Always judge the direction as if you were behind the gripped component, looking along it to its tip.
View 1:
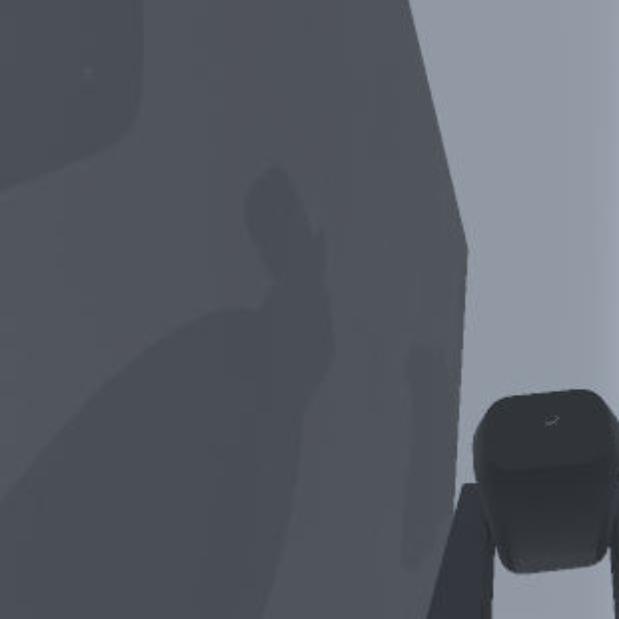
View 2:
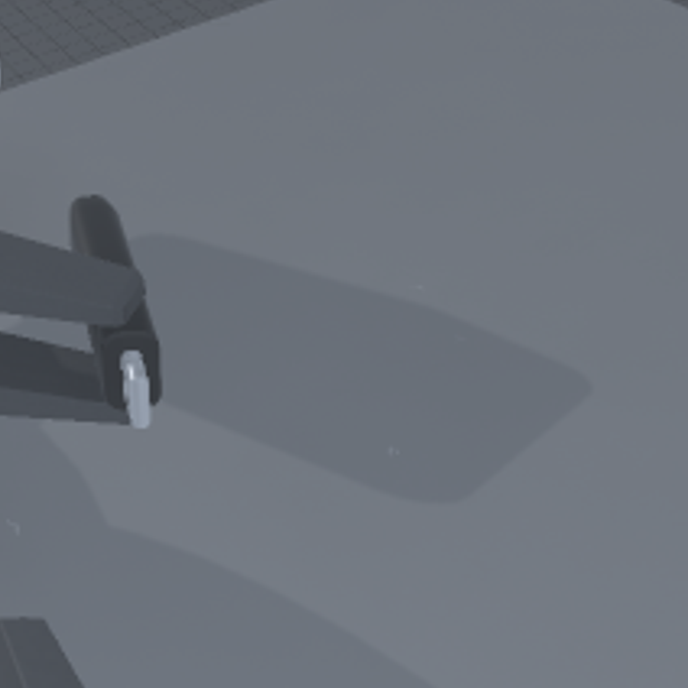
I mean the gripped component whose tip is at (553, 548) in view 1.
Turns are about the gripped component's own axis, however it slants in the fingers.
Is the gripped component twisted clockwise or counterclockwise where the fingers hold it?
Counterclockwise

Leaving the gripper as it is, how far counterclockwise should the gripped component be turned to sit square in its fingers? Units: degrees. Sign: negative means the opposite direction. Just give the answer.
-5
